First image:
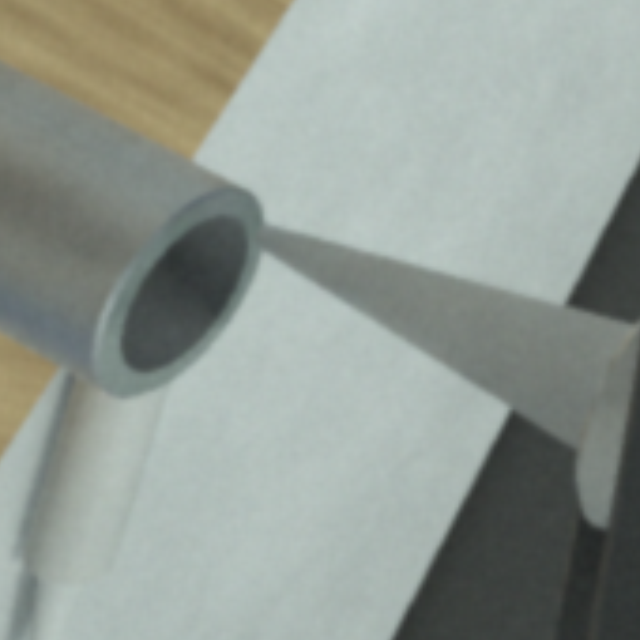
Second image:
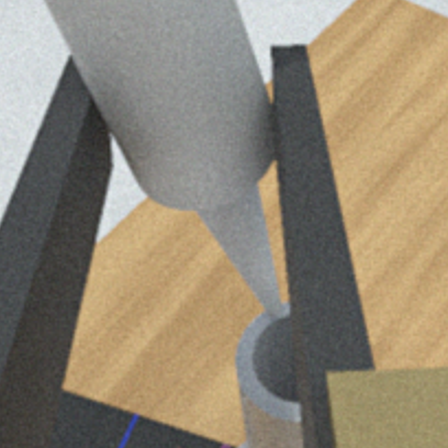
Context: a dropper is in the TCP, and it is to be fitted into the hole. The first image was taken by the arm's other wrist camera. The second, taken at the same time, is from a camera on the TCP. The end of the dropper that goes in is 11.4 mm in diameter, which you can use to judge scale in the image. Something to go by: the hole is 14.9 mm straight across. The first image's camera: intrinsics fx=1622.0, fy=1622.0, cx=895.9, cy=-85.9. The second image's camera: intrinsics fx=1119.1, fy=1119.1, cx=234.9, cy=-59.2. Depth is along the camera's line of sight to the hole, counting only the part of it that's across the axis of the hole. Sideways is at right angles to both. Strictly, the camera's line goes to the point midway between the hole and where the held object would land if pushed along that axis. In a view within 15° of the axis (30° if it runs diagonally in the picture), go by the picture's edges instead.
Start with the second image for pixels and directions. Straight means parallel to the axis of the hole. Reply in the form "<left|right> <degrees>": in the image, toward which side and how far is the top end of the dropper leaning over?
left 9.0
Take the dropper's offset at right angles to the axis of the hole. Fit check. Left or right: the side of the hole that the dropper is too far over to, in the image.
Left
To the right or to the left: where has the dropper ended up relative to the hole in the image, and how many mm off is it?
To the left, 3.4 mm
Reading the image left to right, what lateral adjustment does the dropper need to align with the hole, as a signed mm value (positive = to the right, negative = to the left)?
+3.4 mm
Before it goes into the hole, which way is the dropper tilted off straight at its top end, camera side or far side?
Camera side
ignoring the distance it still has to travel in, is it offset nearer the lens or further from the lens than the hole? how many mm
further from the lens, 6.8 mm
